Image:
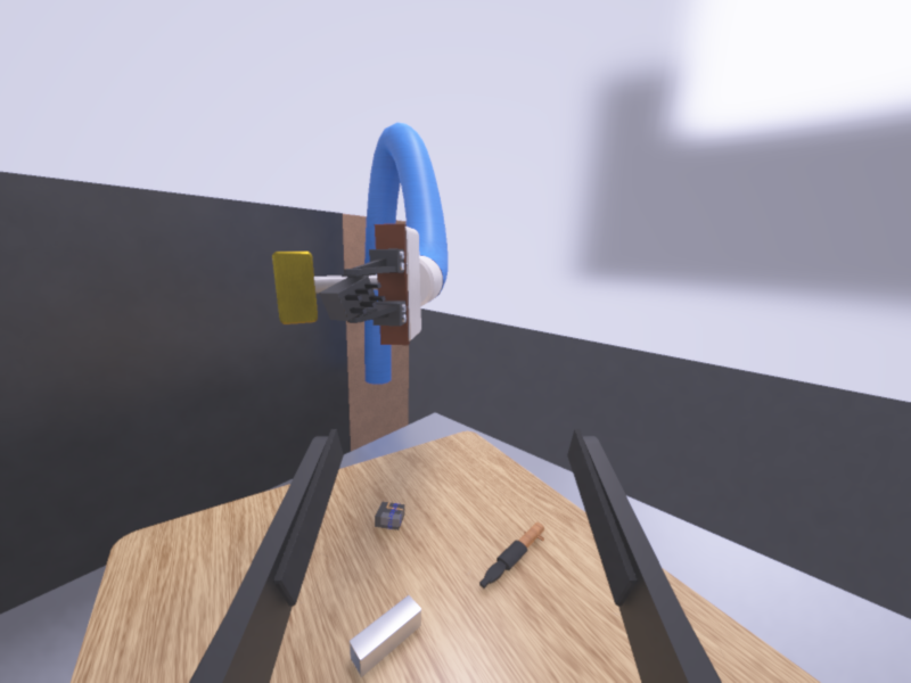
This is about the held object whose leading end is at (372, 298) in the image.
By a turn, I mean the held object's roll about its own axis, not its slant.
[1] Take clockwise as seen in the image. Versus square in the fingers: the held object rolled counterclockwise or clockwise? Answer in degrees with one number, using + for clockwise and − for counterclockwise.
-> -20

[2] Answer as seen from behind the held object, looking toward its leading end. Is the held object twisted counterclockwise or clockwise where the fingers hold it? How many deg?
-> clockwise, 20 deg

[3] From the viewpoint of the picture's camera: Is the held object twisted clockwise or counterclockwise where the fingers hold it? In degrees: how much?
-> counterclockwise, 20 deg

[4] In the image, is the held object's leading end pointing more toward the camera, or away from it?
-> toward

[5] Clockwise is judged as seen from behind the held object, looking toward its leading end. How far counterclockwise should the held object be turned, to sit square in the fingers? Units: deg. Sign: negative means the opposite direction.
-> 20
